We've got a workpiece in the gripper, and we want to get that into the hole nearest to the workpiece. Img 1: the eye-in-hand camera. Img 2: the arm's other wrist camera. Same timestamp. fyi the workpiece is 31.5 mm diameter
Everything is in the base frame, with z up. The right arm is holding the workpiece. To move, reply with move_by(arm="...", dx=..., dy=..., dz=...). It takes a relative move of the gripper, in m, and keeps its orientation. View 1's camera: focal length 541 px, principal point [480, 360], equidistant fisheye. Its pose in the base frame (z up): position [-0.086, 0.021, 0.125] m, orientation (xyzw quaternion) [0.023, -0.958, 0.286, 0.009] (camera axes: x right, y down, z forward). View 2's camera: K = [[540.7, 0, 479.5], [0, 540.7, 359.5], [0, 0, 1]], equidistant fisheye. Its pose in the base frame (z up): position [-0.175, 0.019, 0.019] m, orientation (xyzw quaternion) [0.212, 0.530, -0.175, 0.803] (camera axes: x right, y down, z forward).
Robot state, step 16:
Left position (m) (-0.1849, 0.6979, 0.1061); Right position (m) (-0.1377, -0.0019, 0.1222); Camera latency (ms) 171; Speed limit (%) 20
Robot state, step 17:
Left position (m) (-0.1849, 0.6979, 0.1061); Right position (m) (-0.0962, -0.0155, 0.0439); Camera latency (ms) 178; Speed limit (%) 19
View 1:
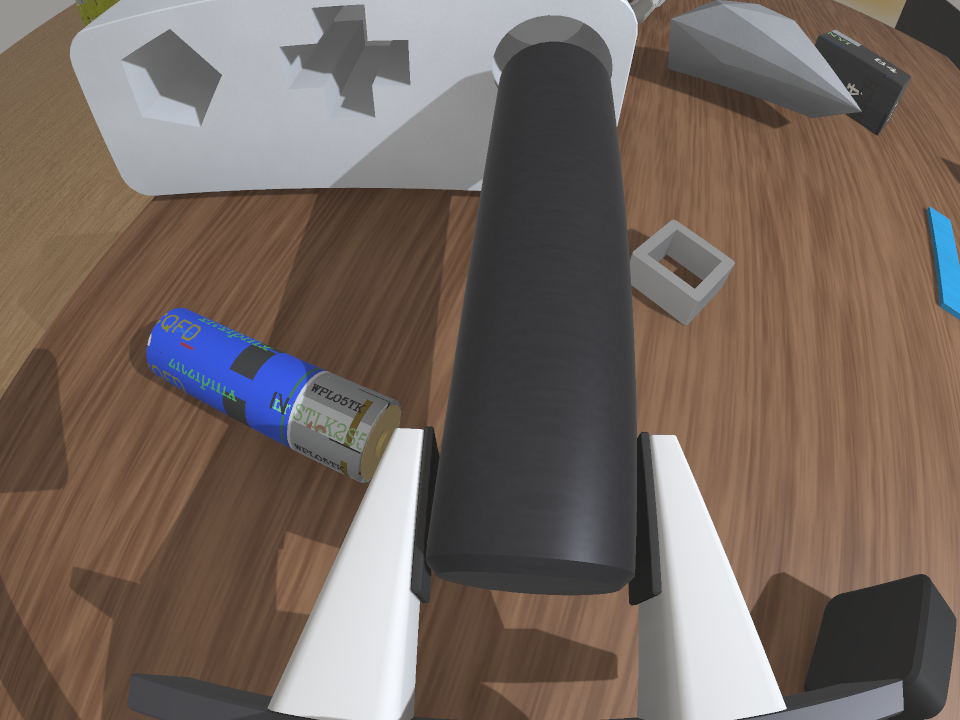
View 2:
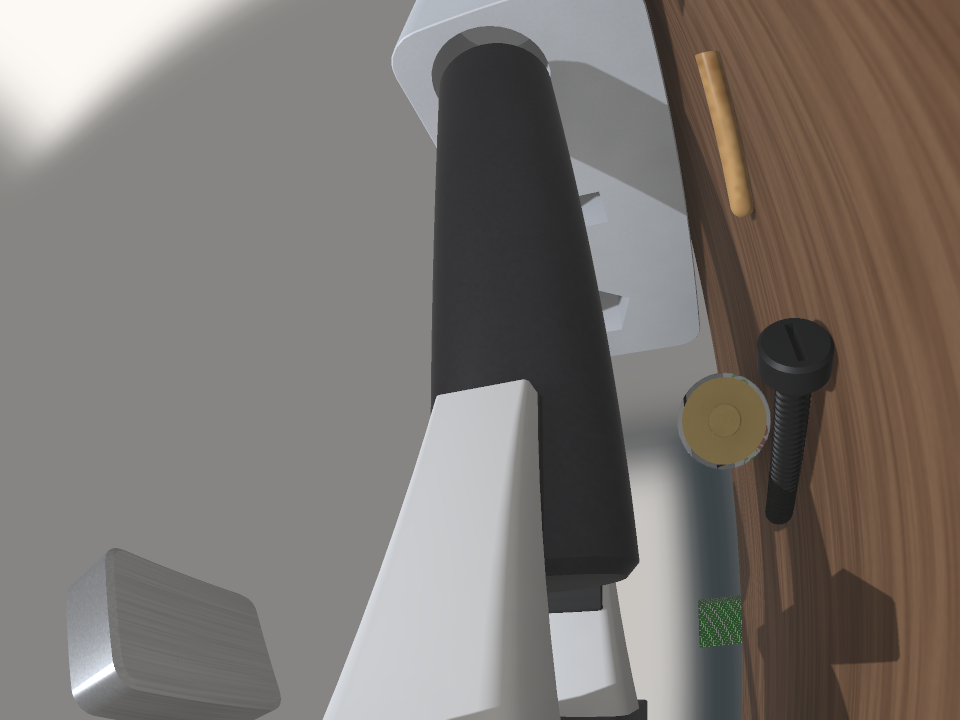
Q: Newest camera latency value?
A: 178 ms
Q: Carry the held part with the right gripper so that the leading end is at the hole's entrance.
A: move_by(arm="right", dx=0.0005, dy=-0.0076, dz=0.0019)
